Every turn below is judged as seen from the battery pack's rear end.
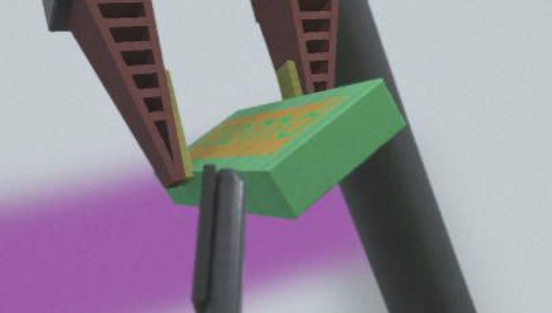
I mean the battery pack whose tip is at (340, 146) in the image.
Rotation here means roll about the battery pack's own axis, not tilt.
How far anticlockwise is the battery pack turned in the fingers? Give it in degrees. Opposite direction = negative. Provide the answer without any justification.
-26.7
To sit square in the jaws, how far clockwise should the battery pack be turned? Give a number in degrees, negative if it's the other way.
-26.7
